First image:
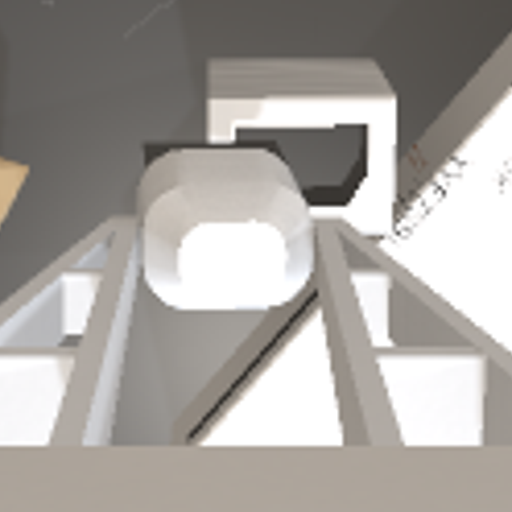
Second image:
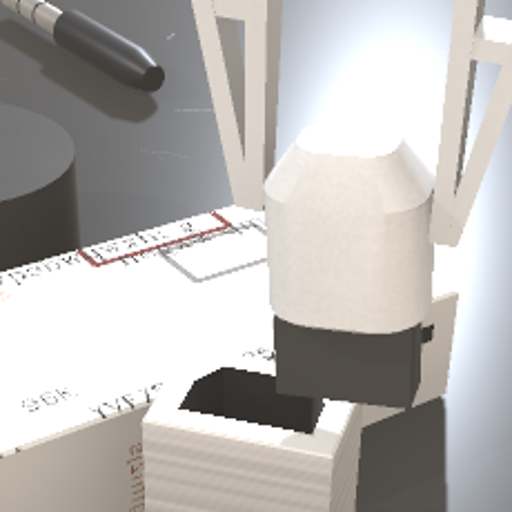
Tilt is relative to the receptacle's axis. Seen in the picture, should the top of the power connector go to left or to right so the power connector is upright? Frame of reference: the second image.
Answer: right
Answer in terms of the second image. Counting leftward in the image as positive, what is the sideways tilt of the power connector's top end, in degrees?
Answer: 4°
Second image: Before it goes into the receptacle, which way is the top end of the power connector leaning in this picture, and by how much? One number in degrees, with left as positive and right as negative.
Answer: 4°
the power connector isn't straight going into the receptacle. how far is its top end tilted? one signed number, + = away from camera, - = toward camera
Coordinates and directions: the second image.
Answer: +2°
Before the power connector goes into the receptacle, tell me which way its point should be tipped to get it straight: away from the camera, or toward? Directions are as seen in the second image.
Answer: Away
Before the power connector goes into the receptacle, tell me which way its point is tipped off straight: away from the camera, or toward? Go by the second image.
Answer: Toward
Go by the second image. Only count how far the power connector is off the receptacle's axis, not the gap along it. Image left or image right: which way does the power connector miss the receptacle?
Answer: Image right
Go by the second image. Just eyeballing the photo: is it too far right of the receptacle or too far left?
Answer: It's too far right.
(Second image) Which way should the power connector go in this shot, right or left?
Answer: It should go left.
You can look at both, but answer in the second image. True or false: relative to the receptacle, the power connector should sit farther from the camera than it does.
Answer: True
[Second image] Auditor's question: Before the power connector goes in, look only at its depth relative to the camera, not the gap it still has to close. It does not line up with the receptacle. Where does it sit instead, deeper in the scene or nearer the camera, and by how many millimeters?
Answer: Nearer the camera, 2 mm
